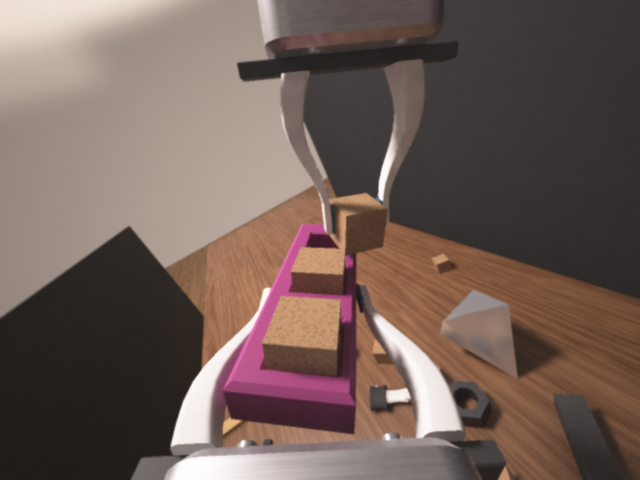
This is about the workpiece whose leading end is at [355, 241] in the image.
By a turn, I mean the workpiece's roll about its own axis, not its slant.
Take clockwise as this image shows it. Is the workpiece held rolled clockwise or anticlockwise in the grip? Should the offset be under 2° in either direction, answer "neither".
anticlockwise
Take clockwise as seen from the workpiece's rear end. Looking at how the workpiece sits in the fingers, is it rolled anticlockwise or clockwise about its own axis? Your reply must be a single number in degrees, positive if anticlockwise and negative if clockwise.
11
